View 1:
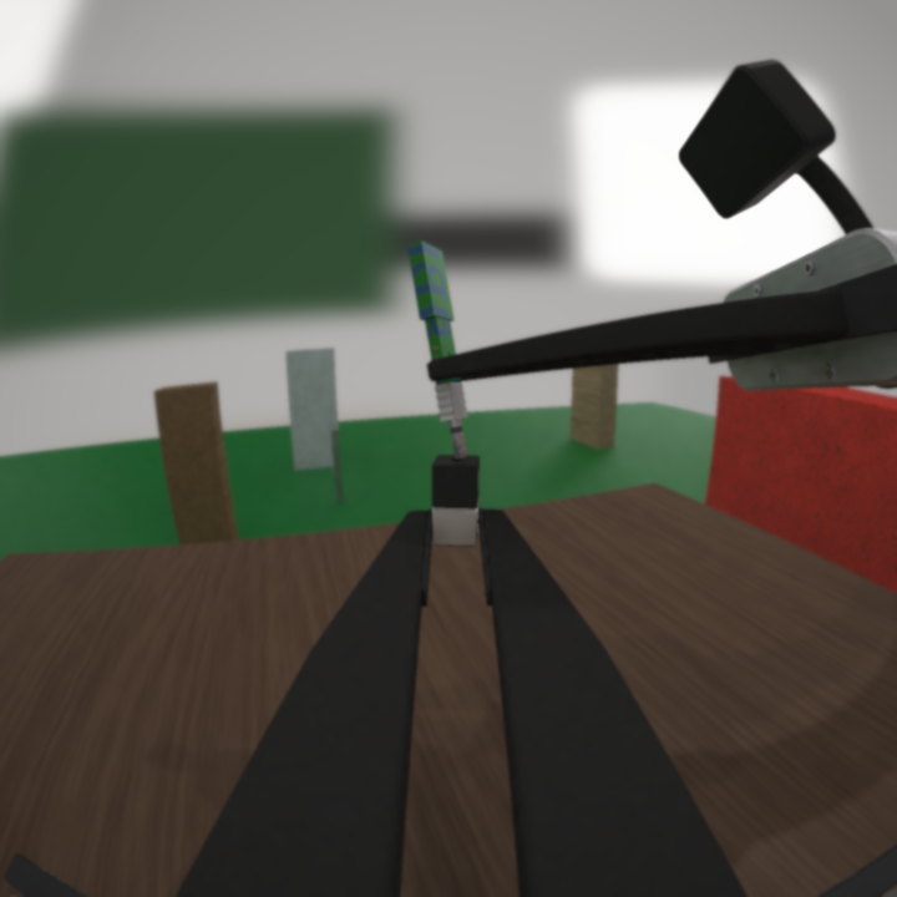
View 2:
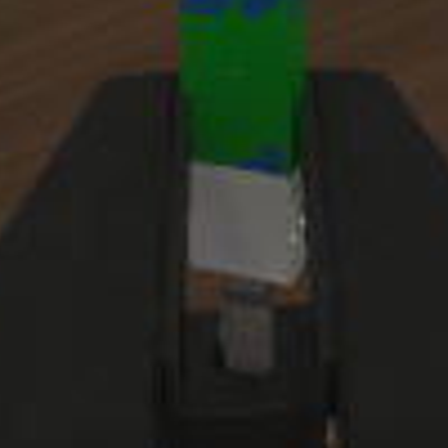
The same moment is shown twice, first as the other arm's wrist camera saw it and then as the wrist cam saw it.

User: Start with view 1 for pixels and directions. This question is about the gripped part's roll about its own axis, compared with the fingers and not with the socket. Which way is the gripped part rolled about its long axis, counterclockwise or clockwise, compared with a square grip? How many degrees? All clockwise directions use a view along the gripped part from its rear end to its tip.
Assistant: 20.7° clockwise
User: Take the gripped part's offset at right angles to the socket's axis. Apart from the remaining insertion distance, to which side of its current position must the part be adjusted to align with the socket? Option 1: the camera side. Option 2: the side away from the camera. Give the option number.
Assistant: 1
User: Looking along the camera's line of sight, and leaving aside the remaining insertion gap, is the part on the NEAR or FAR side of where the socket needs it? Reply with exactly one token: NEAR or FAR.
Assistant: FAR
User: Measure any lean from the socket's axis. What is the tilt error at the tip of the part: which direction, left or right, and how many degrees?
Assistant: Right, 9.6°
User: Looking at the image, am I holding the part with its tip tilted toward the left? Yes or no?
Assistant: No
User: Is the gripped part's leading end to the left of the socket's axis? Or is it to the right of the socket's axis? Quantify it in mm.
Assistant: 1.4 mm right
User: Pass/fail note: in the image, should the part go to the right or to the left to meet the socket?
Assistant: To the left
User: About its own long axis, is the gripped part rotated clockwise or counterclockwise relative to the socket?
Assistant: Clockwise
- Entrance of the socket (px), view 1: [456, 459]
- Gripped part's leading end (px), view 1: [461, 457]
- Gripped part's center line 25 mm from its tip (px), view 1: [447, 376]
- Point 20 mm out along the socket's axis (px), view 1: [456, 393]
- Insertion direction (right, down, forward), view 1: [0.00, 0.98, 0.18]
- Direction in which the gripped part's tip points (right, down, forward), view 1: [0.17, 0.98, 0.07]
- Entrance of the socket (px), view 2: [237, 357]
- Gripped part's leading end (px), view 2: [248, 363]
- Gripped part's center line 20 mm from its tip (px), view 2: [245, 183]
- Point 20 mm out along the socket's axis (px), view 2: [213, 203]
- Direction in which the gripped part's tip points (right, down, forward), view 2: [0.03, 0.93, 0.36]
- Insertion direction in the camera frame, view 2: [0.13, 0.85, 0.51]
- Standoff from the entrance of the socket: 0.4 mm
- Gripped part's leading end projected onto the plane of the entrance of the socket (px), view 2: [248, 366]
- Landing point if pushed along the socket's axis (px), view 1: [461, 458]
